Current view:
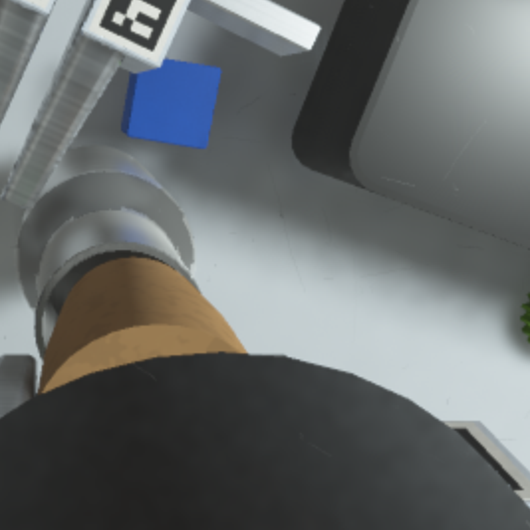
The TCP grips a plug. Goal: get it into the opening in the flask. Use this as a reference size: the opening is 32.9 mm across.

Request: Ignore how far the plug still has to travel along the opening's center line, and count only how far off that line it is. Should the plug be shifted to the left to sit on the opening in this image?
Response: Yes

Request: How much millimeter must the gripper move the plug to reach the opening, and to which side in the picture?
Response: 2 mm to the left

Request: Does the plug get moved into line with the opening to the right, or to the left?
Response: left

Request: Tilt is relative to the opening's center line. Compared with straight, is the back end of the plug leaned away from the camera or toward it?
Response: Away from the camera

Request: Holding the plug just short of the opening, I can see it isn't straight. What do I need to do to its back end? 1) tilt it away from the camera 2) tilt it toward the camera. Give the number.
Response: 2

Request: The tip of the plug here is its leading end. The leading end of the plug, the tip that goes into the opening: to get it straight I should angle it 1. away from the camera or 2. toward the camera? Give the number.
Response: 1

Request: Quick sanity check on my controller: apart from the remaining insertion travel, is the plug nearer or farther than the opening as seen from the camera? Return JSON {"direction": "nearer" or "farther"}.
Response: {"direction": "nearer"}

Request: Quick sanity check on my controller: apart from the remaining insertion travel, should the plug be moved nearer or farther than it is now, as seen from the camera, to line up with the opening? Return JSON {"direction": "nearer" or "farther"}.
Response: {"direction": "farther"}

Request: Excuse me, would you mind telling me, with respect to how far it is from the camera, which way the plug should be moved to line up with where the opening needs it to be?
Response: Farther from the camera
